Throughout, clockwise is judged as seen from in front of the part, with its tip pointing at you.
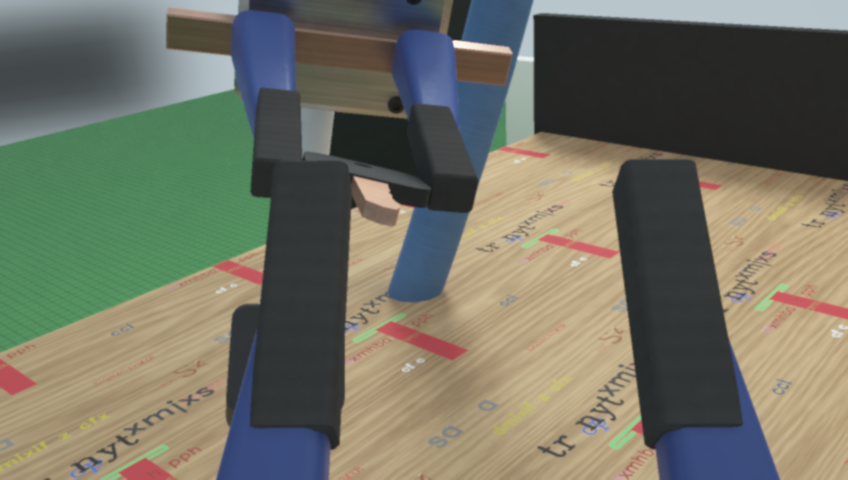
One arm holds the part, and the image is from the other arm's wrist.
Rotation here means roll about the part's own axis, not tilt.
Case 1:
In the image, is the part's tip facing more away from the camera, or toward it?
toward
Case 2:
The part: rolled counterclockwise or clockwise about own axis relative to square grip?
clockwise
